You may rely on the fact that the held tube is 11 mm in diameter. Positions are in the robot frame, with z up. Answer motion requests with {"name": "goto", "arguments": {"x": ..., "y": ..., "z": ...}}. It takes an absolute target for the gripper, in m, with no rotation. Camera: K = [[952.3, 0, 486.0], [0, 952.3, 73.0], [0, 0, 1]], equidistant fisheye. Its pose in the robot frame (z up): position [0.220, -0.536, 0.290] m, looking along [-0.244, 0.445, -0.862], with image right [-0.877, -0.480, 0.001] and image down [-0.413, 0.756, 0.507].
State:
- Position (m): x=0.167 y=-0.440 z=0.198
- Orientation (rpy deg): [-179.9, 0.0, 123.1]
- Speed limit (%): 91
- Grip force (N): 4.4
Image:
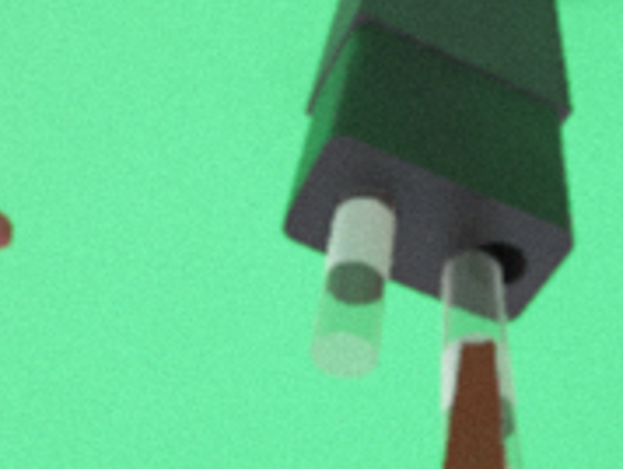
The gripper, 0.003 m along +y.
{"name": "goto", "arguments": {"x": 0.167, "y": -0.437, "z": 0.198}}
